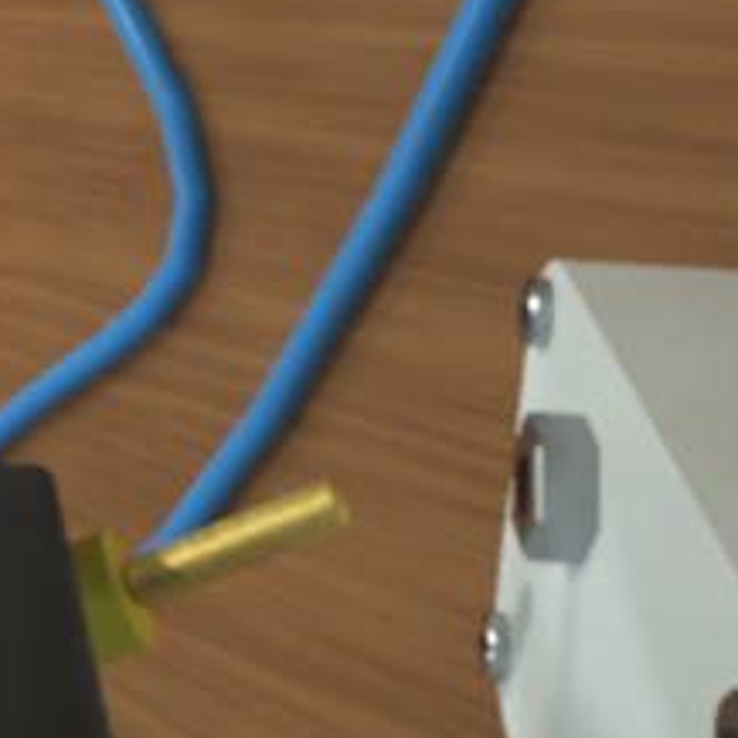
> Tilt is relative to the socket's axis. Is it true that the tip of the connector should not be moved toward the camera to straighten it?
Yes

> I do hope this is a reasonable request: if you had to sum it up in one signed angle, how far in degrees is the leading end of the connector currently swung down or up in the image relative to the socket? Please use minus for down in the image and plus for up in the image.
+26°

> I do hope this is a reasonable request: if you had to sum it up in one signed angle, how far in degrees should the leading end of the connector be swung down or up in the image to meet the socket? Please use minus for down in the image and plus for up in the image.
-26°

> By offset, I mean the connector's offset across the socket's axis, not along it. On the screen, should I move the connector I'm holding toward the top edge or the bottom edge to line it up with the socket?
top

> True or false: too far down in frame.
True

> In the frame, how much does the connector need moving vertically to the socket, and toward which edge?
2.2 mm, toward the top edge
